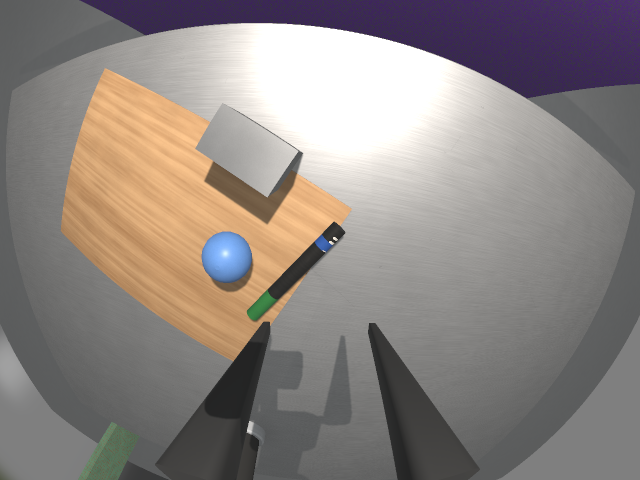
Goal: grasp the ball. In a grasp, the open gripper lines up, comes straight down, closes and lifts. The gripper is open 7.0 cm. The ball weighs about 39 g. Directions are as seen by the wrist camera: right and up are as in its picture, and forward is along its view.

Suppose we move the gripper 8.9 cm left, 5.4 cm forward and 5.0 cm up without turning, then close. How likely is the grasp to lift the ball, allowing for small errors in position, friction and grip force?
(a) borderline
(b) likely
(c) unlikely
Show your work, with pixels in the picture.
Open fingertips: (191, 251) and (259, 253)
Their height above the table: 3.1 cm
Way in: clear.
The fingers overlap it by 1.9 cm from their tips.
Width at the pads: 4.7 cm
Once gripped, the pads press on it about 15° from head-on.
Weight: about 39 g
Center of mass: (226, 257), 0.7 cm horizontally from the middle of where it's gripped
The pads can hold that.
Answer: b

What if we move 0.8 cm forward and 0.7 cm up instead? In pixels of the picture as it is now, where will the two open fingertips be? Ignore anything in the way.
(271, 314) and (366, 315)

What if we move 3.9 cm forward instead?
(278, 311) and (360, 312)

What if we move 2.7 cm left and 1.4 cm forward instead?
(240, 318) and (330, 322)

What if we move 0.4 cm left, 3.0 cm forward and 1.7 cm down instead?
(273, 332) and (356, 334)

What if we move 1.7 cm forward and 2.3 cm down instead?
(275, 345) and (363, 347)

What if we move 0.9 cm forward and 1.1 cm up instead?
(271, 308) and (366, 309)

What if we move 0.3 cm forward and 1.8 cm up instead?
(270, 301) and (368, 302)

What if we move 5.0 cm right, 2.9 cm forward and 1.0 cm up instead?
(337, 304) and (419, 301)
